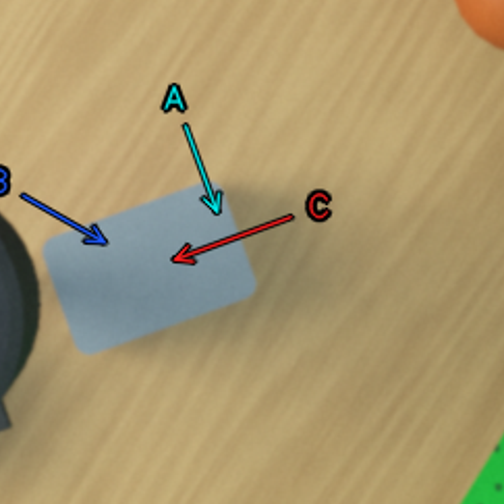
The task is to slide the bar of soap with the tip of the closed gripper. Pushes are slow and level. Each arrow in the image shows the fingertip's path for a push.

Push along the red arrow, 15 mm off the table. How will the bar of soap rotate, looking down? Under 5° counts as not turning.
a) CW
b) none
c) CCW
b

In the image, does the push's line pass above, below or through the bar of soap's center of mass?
Through it

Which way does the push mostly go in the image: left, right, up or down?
left

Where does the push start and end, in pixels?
From [291, 217] to [175, 259]
